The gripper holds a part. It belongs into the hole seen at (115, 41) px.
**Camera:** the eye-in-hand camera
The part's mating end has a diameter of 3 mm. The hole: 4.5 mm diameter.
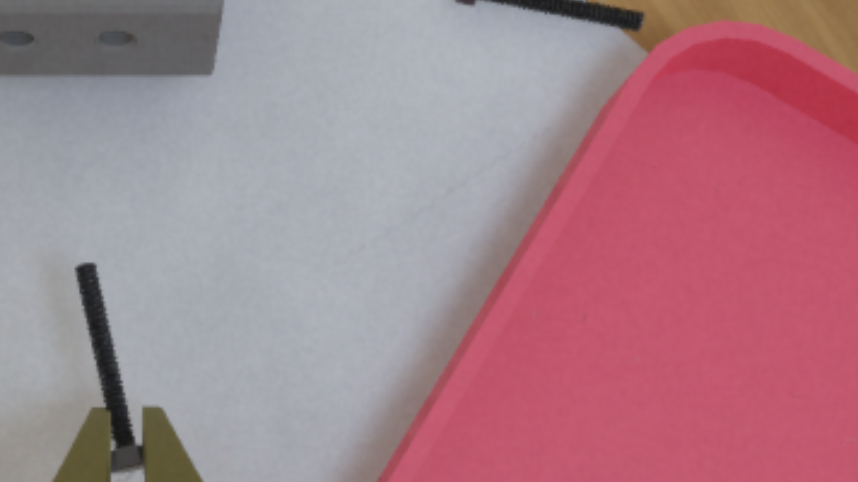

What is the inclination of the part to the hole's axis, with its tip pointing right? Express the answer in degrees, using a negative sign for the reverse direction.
-12
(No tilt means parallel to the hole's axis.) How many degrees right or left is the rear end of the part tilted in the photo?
12° right.
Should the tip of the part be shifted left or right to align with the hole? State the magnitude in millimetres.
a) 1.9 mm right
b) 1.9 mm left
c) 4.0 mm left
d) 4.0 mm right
d
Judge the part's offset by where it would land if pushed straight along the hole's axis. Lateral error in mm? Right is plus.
-4.0 mm
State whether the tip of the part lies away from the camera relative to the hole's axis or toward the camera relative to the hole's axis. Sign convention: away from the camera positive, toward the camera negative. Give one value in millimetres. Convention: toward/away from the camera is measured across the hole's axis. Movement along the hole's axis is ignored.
4.1
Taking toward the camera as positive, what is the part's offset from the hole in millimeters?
-4.1 mm
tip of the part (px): (85, 266)
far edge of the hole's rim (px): (115, 50)
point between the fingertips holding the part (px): (126, 419)
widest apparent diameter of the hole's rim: 35 px
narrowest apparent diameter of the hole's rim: 17 px
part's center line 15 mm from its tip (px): (110, 378)
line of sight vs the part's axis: 73 degrees
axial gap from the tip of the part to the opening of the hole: 28.6 mm
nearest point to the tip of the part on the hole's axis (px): (117, 255)
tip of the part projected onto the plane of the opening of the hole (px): (84, 56)
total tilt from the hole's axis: 12 degrees
